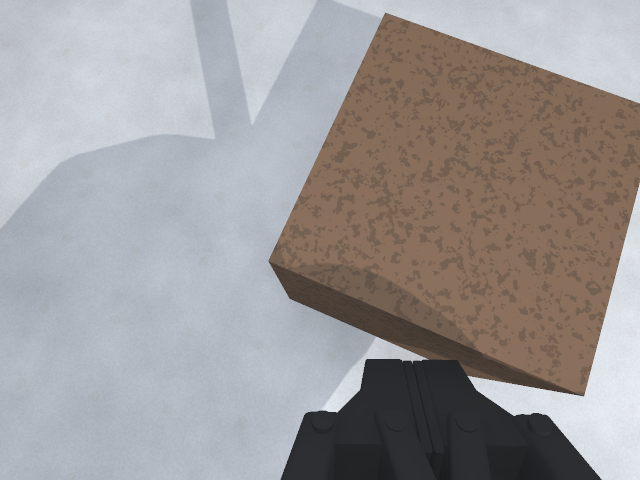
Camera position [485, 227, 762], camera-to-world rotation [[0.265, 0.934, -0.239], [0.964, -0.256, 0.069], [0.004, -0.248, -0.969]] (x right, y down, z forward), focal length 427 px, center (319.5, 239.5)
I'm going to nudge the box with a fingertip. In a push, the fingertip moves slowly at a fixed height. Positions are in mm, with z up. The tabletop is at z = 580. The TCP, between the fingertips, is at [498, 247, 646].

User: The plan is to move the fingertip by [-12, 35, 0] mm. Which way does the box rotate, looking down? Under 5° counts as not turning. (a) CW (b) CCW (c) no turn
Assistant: b

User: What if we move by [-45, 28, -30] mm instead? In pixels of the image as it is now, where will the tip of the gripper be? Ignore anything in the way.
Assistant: [426, 225]

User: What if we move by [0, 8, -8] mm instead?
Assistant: [428, 371]

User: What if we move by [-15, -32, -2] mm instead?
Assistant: [275, 359]

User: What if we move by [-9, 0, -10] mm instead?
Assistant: [391, 347]

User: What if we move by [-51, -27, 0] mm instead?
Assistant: [262, 225]

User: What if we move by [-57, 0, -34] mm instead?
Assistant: [340, 218]

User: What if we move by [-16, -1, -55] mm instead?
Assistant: [363, 331]
